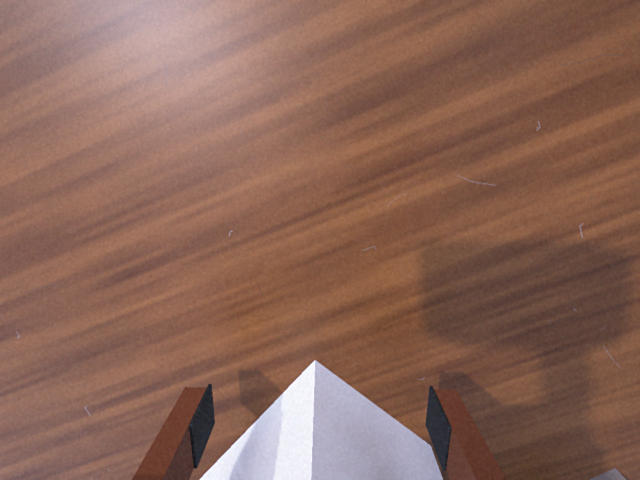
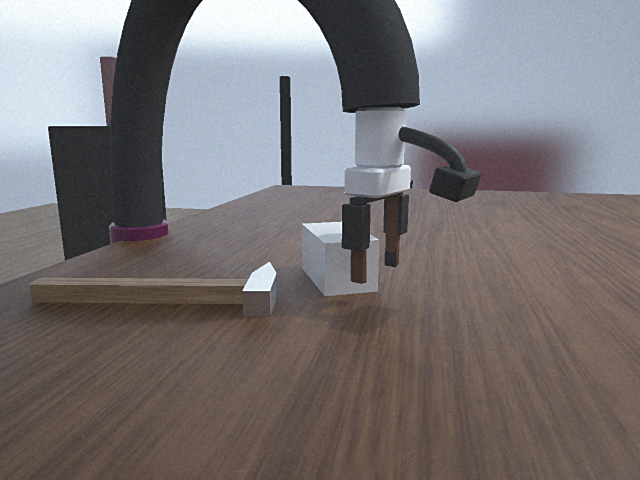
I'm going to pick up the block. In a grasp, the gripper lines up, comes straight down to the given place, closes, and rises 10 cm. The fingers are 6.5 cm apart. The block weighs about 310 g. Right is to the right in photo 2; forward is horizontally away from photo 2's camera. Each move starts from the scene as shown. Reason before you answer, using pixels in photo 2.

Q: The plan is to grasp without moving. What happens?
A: Open fingertips: (360, 281) and (389, 266)
Their height above the table: 2.0 cm
Way in: clear.
The fingers overlap it by 3.6 cm from their tips.
They meet a corner or a slope.
That's too steep for friction to hold.
Answer: It slips out as the fingers close.

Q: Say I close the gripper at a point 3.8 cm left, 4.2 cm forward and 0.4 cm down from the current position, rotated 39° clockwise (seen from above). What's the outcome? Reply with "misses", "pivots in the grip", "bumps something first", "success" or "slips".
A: Open fingertips: (311, 268) and (365, 263)
Their height above the table: 1.6 cm
Way in: clear.
The fingers overlap it by 4.0 cm from their tips.
Width at the pads: 5.8 cm
Once gripped, the pads press on it head-on.
Weight: about 310 g
Center of mass: (337, 255), 0.2 cm horizontally from the middle of where it's gripped
The pads can hold that.
Answer: success

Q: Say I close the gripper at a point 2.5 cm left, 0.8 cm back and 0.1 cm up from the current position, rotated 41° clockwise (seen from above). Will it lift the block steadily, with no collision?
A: Open fingertips: (321, 277) and (381, 273)
Their height above the table: 2.1 cm
Way in: clear.
The fingers overlap it by 3.6 cm from their tips.
Width at the pads: 5.8 cm
Once gripped, the pads press on it head-on.
Weight: about 310 g
Center of mass: (337, 255), 5.1 cm horizontally from the middle of where it's gripped
The pads can hold that.
Answer: Yes.

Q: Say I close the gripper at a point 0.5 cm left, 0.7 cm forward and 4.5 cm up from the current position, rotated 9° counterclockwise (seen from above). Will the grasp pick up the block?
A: Open fingertips: (360, 236) and (381, 225)
Their height above the table: 6.4 cm
Way in: clear.
Between the pads: nothing. They close 0.8 cm short of it.
Answer: No

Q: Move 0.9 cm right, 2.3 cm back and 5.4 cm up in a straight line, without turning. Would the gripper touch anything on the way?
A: Path of the gripper's tip: (375, 273) to (389, 227)
Height above the table: 2.0 cm to 7.4 cm
Nothing is in the way.
Answer: No
